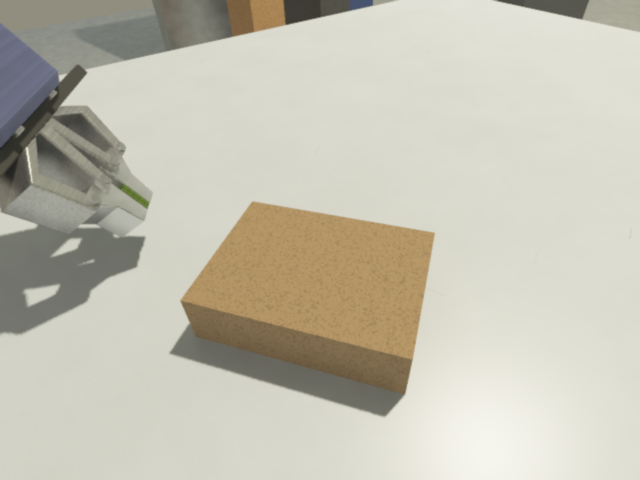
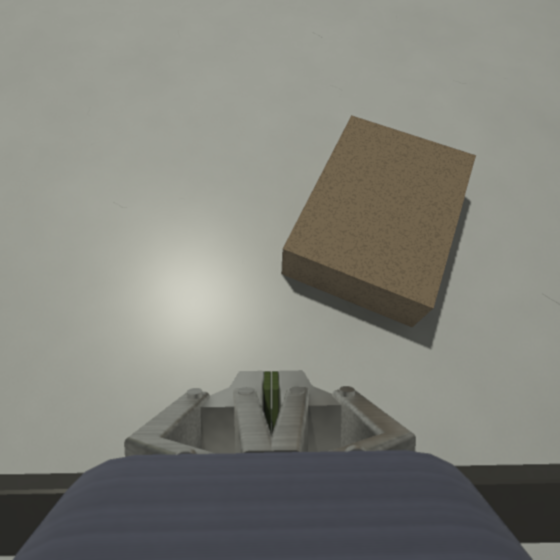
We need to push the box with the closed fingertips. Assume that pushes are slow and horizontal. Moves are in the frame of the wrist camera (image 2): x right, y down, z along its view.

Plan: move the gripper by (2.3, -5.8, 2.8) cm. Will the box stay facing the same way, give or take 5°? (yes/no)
no

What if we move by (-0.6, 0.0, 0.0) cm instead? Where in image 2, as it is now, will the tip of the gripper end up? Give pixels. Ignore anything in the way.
(255, 392)
